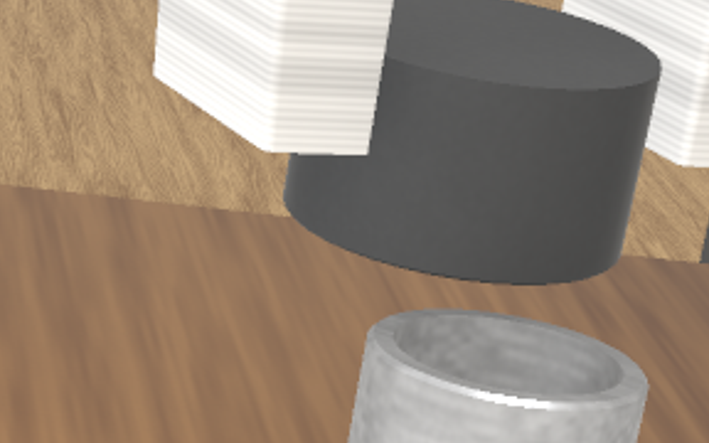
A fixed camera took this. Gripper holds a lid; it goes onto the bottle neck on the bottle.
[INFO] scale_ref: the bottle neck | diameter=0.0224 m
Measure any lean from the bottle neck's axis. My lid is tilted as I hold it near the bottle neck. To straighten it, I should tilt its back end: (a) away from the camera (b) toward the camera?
a
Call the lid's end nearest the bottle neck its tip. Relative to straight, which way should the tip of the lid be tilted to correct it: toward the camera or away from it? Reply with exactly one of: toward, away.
toward
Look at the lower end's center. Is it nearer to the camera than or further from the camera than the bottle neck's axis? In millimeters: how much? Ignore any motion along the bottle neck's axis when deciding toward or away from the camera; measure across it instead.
Further, 14 mm
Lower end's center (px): (450, 225)
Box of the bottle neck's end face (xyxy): [374, 308, 643, 402]
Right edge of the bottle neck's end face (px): (643, 378)
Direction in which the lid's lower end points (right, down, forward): [-0.13, 0.89, 0.44]
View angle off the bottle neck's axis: 73°
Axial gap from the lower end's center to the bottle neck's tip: 6 mm
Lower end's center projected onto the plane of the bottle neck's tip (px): (438, 290)
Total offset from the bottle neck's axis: 15 mm
